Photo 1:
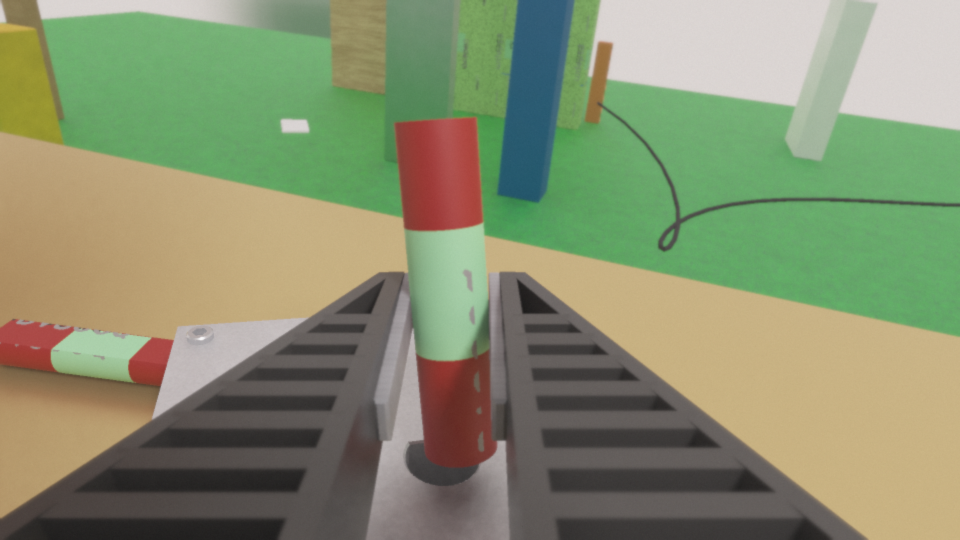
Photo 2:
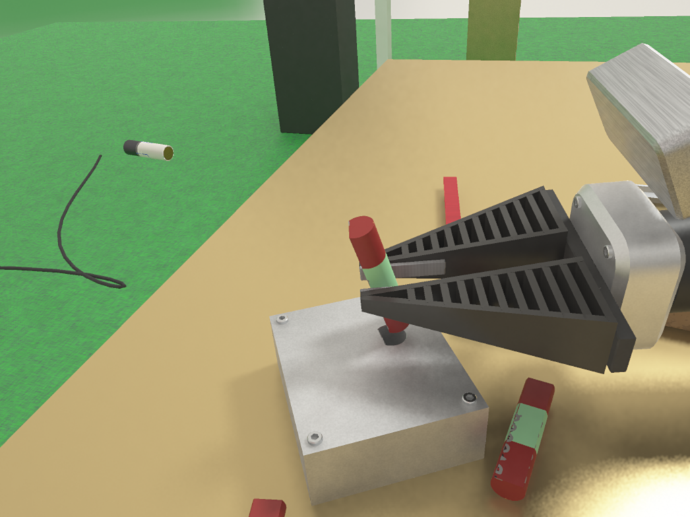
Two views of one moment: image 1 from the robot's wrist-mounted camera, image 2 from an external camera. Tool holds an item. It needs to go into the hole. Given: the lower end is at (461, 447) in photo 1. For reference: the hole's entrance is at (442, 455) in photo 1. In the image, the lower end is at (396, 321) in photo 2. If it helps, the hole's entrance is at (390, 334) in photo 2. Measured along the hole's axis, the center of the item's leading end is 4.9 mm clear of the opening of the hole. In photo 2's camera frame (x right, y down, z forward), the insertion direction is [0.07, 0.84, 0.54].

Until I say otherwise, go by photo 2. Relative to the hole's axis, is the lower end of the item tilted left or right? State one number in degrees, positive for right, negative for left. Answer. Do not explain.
14

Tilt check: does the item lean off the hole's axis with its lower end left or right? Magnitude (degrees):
14 degrees right

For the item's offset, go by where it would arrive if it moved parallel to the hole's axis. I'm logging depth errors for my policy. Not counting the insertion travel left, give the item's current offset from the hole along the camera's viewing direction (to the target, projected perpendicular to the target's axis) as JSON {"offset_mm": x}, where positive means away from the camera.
{"offset_mm": 3}

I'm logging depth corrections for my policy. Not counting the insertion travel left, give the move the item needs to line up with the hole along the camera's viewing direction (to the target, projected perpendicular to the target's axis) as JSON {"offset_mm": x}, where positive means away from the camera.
{"offset_mm": -3}

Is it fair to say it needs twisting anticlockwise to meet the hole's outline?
Yes

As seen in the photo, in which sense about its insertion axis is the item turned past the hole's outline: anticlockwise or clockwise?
clockwise

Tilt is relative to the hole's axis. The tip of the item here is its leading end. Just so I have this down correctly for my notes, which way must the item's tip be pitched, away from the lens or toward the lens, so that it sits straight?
Toward

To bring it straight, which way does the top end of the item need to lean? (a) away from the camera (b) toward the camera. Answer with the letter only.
a

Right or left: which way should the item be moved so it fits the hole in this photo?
left

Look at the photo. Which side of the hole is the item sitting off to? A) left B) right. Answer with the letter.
B
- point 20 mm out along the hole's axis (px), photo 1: (449, 368)
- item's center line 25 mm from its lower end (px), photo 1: (450, 314)
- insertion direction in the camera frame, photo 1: [-0.09, 0.88, 0.47]
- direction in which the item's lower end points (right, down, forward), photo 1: [0.06, 0.97, 0.23]
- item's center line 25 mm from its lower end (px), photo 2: (380, 283)
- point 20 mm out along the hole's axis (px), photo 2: (389, 299)
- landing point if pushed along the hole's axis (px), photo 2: (396, 330)
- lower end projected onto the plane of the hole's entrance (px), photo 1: (459, 467)

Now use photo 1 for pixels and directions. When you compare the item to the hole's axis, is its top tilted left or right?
left

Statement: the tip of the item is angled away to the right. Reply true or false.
true
